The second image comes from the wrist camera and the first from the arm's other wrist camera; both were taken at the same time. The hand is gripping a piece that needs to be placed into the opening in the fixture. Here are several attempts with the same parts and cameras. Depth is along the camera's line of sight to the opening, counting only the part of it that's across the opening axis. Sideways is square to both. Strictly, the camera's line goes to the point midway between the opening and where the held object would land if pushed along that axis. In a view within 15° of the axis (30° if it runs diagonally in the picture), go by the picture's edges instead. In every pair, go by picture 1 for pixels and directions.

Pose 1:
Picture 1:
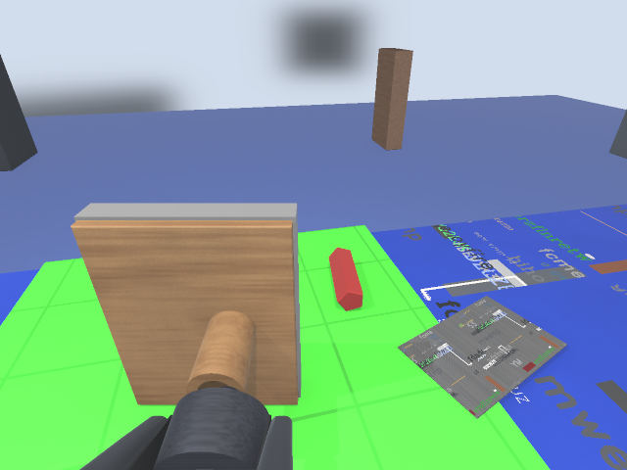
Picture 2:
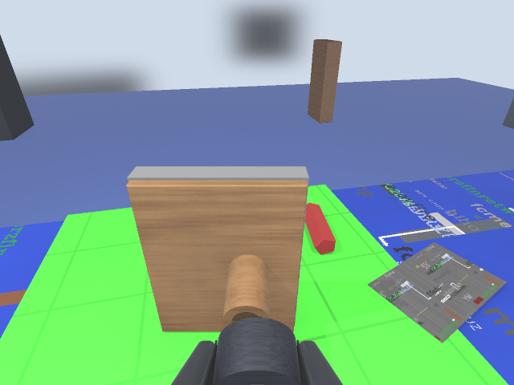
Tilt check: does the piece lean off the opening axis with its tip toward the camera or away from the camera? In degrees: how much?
0.1° toward
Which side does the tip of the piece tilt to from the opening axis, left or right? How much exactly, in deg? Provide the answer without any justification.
0.1° left
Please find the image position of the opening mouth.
(215, 392)

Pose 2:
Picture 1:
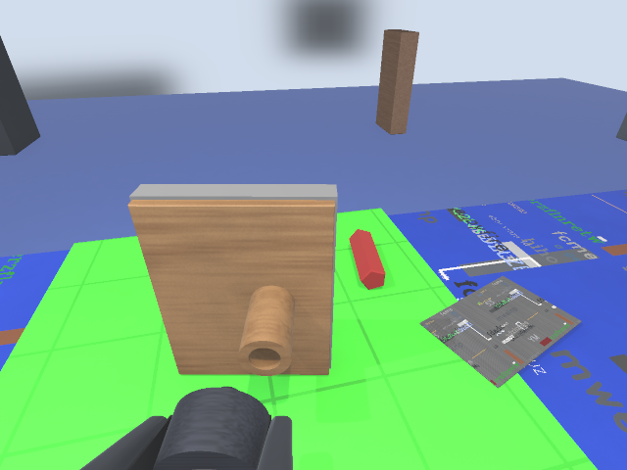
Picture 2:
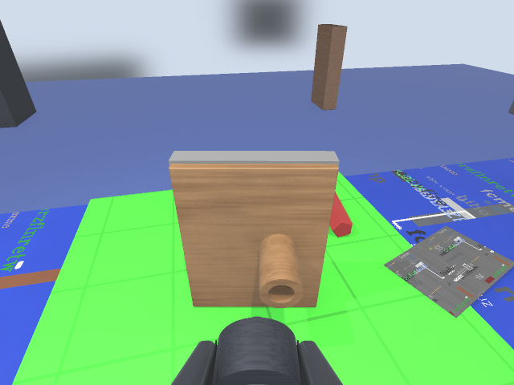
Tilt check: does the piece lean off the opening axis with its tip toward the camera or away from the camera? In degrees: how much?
2.5° away
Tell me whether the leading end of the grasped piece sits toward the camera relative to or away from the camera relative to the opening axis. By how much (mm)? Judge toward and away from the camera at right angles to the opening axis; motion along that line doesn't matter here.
3.8 mm away
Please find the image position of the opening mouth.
(264, 359)

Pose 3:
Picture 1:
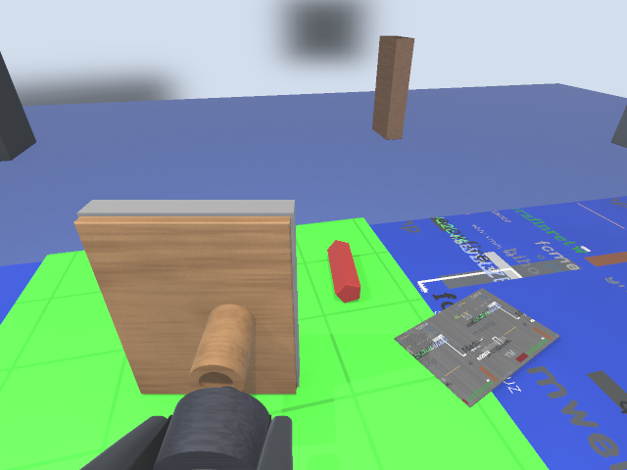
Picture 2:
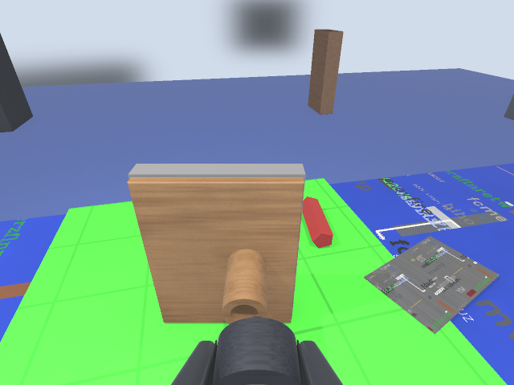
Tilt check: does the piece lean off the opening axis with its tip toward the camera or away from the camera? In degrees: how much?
1.8° away
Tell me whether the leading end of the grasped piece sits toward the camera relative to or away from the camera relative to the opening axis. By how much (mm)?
2.4 mm toward
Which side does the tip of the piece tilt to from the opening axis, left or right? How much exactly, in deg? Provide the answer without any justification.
0.5° right
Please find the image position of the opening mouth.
(216, 383)

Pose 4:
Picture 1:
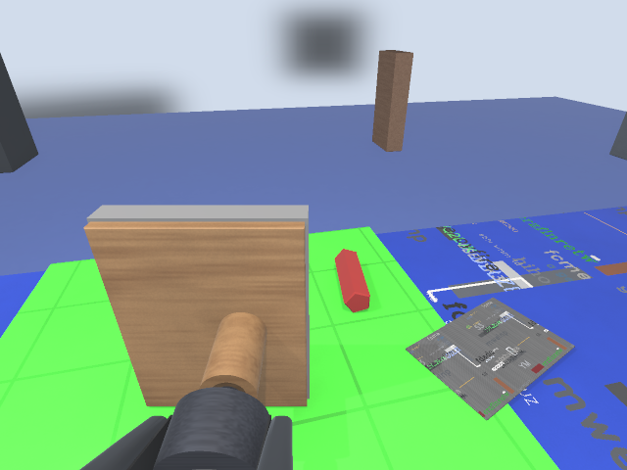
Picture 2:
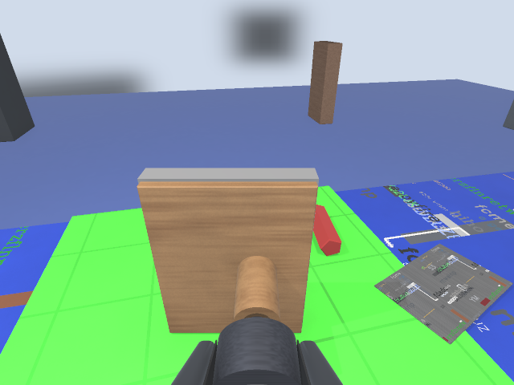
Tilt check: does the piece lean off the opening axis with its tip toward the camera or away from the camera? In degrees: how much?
0.0°
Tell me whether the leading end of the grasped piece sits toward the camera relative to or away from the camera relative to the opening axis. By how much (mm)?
0.0 mm
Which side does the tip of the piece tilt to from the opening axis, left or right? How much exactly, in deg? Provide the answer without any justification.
0.0°
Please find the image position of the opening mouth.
(228, 394)

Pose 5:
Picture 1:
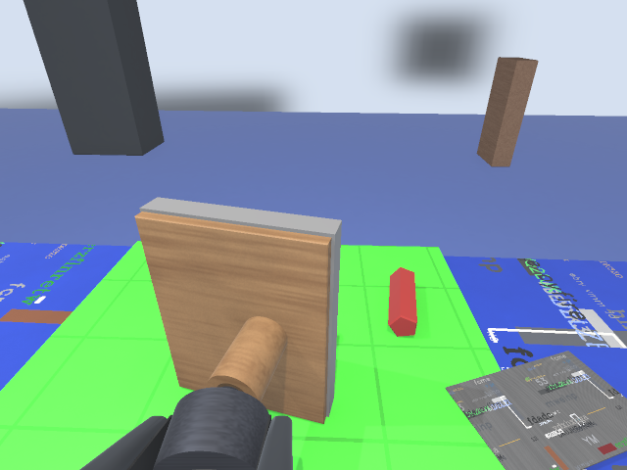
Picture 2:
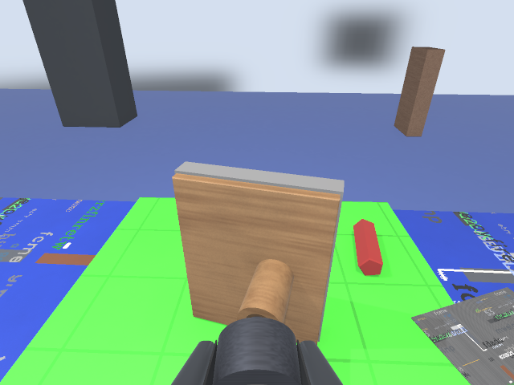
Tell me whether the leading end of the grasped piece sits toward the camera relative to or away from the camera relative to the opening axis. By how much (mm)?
2.1 mm toward
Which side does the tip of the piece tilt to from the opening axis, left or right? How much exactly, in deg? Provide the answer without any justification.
14.4° left
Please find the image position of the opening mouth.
(232, 395)

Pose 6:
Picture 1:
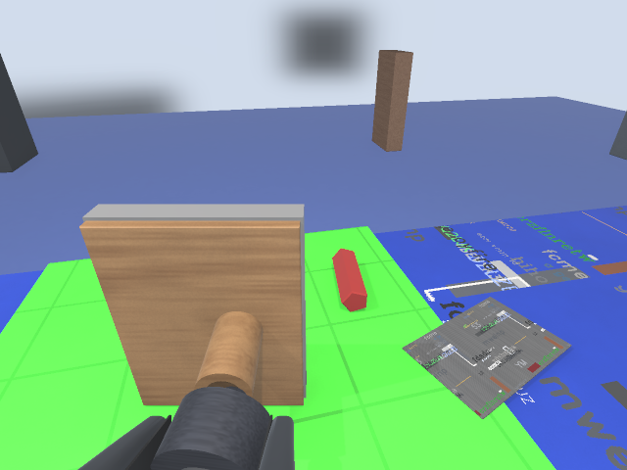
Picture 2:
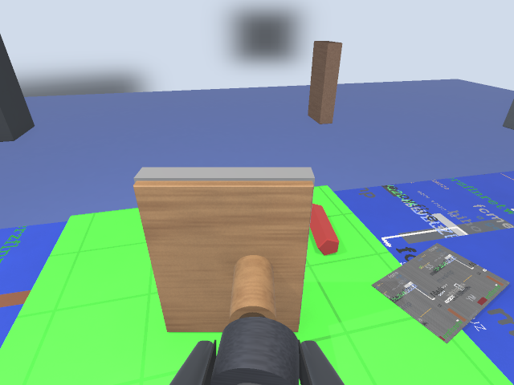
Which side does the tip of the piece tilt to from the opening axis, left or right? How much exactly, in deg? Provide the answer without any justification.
6.5° right
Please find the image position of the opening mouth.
(223, 393)
